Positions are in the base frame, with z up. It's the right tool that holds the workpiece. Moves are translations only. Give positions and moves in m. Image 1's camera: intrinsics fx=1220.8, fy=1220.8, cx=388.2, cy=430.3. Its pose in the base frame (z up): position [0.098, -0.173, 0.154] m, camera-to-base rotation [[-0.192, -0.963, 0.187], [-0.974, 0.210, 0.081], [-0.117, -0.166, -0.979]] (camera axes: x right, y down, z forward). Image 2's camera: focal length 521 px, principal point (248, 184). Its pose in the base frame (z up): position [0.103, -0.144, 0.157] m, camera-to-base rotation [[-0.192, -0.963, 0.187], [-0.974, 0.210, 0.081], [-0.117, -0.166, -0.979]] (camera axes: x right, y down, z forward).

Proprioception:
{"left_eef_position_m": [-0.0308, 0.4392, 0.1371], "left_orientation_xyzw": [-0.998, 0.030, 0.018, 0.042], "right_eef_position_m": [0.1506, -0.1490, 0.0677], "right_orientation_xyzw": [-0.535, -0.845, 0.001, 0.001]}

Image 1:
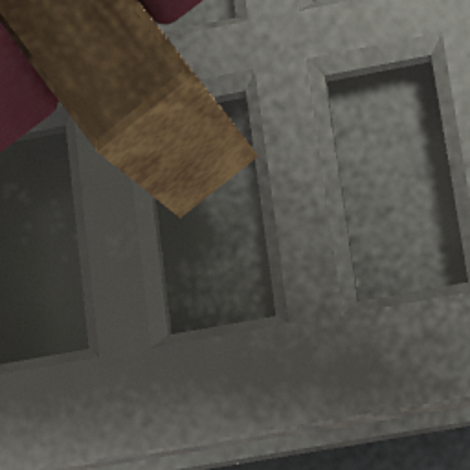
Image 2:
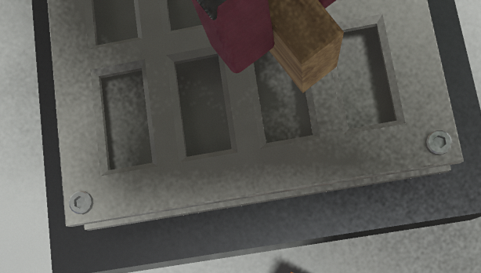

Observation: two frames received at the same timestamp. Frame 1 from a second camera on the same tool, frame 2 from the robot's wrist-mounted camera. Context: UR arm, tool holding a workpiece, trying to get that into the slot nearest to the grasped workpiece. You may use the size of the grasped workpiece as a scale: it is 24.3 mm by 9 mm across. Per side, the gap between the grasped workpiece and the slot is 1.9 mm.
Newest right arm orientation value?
[-0.535, -0.845, 0.001, 0.001]
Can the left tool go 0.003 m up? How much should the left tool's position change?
[0.0000, 0.0000, 0.0030]
